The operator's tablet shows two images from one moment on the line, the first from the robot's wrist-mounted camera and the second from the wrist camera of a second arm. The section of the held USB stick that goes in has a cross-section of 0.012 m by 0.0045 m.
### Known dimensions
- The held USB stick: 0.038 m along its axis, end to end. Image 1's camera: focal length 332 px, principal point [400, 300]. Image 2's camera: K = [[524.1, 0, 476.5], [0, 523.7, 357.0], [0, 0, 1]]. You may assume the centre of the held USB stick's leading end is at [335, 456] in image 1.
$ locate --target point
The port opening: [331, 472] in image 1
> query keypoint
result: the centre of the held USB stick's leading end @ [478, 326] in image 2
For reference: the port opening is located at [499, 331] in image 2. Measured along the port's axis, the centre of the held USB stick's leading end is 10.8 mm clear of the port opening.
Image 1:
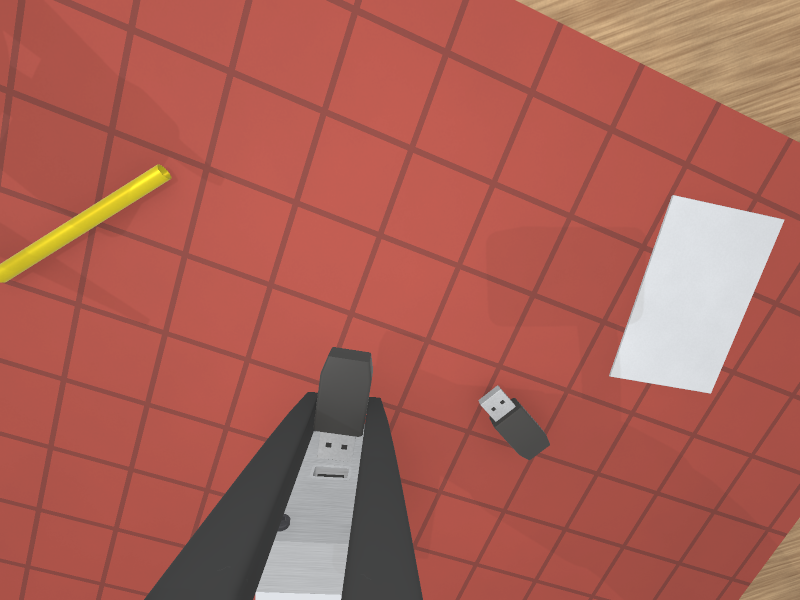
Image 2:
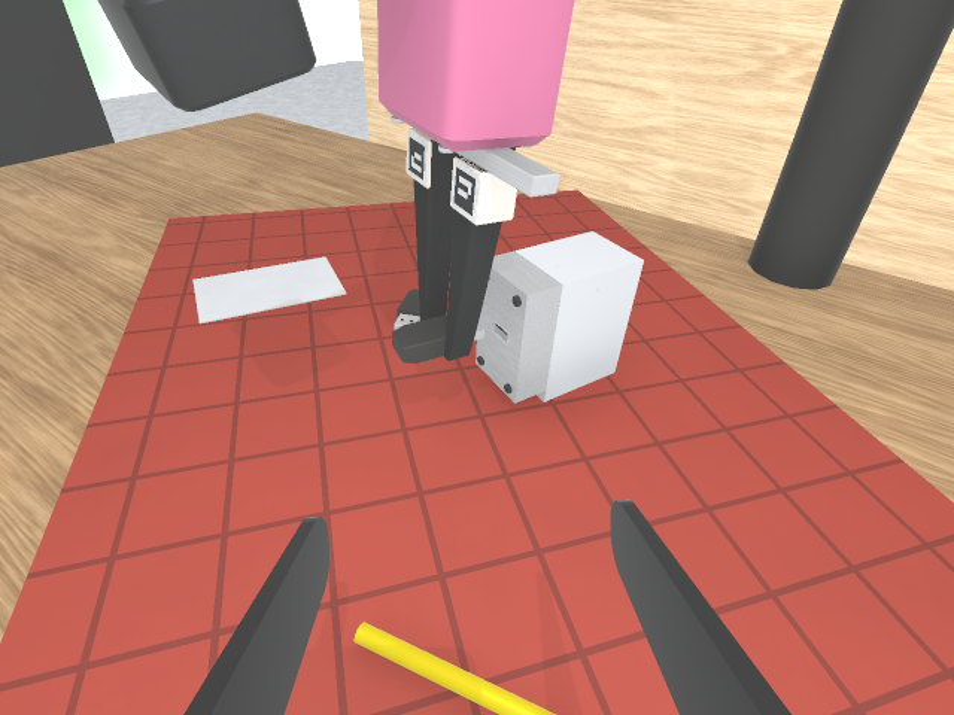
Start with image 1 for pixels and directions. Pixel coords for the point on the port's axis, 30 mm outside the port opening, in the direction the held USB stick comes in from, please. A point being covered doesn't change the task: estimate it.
[335, 398]
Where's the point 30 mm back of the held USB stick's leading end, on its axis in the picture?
[346, 377]
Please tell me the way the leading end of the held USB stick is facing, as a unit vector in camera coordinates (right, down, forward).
[-0.17, 0.96, 0.22]
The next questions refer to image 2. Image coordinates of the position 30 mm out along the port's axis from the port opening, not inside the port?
[442, 350]
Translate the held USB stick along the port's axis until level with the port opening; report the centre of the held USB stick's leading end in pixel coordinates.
[498, 320]
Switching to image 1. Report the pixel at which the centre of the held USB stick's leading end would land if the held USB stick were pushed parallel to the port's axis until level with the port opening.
[333, 482]
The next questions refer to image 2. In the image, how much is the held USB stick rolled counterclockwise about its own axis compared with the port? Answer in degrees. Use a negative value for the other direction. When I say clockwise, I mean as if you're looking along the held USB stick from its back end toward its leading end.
-1.2
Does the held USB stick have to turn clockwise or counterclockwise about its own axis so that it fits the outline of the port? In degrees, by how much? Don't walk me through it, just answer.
counterclockwise, 1.2°
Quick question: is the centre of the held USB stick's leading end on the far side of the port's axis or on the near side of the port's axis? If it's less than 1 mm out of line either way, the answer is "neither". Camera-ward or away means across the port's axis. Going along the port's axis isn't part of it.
near side
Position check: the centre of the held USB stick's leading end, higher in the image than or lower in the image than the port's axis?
higher
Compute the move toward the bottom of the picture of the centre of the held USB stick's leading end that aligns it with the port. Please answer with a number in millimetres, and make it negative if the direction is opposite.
4.9
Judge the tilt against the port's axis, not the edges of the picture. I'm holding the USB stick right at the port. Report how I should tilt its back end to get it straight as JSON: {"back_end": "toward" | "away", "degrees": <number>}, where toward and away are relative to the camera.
{"back_end": "toward", "degrees": 2.6}
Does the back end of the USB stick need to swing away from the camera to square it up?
No
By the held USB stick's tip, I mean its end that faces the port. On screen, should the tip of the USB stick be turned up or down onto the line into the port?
up
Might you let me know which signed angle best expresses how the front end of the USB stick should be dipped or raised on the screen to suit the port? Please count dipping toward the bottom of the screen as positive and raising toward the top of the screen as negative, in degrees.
-3.1°
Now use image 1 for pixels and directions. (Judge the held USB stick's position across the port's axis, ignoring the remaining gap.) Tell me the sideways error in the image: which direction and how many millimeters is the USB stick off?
Right, 1.1 mm
